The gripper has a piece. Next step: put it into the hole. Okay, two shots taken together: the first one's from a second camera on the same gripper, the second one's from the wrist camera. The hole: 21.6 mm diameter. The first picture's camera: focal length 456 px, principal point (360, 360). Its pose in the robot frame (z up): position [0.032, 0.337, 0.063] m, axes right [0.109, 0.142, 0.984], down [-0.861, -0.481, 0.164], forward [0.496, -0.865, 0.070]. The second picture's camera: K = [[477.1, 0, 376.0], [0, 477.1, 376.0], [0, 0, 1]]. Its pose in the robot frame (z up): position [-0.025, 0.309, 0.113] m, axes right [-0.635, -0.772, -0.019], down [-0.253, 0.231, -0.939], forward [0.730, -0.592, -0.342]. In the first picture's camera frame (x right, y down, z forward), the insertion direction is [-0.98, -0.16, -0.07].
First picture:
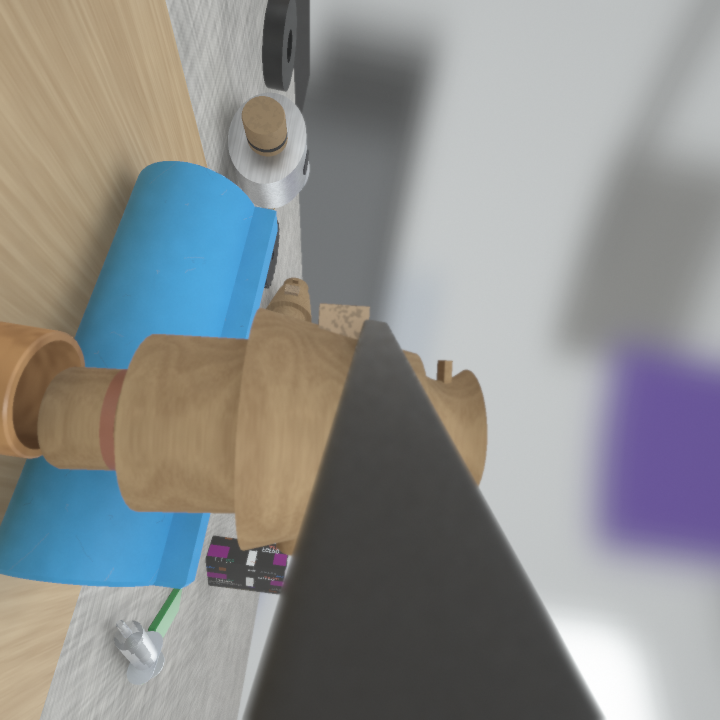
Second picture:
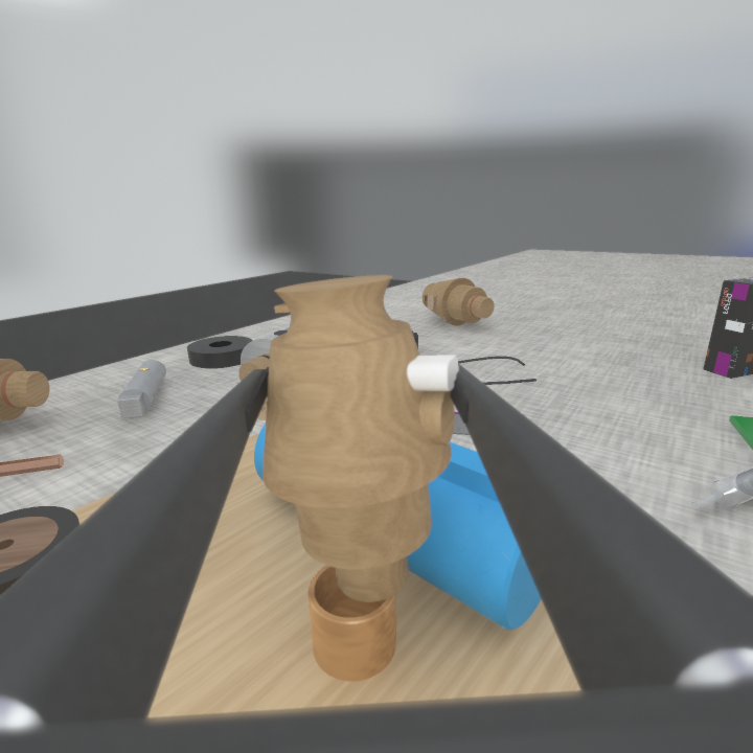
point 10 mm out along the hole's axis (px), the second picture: (350, 558)
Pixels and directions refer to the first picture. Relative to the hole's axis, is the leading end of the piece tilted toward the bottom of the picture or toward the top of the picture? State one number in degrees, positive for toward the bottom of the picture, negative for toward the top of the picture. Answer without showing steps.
+7
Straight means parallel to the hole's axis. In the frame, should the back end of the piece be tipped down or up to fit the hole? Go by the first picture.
down
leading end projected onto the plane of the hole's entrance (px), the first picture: (60, 416)
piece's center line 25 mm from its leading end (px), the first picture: (191, 421)
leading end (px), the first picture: (66, 416)
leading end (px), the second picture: (373, 576)
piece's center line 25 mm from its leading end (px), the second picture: (363, 500)
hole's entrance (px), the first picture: (51, 394)
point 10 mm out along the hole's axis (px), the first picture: (103, 402)
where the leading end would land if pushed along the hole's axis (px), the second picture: (373, 580)
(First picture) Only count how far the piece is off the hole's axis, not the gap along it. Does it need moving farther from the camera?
No.
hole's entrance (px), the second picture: (352, 586)
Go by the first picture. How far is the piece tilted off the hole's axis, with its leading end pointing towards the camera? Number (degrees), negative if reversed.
0
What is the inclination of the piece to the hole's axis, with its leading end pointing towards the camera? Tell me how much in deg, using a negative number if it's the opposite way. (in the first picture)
0
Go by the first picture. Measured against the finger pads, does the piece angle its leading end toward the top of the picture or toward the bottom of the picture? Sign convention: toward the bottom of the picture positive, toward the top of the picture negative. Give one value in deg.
+5
